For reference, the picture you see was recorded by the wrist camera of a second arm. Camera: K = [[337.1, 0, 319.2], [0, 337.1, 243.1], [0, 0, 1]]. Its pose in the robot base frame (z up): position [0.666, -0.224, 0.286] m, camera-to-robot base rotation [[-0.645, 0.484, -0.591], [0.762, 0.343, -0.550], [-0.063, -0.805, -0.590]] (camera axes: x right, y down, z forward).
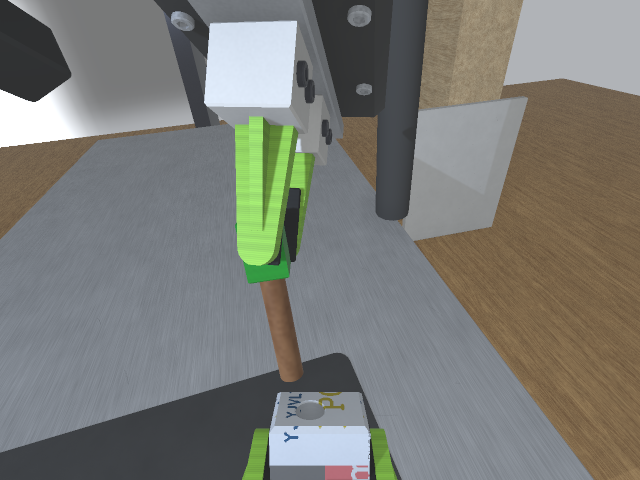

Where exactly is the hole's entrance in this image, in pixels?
[310, 409]

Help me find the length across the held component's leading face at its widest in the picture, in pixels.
24

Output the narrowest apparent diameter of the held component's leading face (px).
15

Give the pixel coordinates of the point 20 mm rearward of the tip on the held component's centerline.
[280, 317]

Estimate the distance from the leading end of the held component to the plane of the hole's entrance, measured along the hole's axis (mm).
4

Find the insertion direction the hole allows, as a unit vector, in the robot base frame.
[0.40, 0.26, -0.88]

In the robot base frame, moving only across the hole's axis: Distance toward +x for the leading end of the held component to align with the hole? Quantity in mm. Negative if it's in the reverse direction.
4

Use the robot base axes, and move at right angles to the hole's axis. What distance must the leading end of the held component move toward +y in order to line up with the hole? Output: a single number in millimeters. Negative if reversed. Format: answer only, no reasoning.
12

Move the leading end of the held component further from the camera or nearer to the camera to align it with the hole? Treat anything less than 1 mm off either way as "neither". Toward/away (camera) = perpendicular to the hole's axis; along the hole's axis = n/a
Nearer

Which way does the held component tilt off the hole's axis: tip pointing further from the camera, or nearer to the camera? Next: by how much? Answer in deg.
9 degrees further

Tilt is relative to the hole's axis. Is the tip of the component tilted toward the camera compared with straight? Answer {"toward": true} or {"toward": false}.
{"toward": false}

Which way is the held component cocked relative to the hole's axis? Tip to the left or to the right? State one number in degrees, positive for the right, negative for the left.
9

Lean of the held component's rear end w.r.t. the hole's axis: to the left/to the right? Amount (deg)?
9 degrees left

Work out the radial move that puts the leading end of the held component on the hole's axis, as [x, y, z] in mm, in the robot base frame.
[4.1, 11.8, 5.4]

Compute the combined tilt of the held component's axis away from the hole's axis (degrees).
13
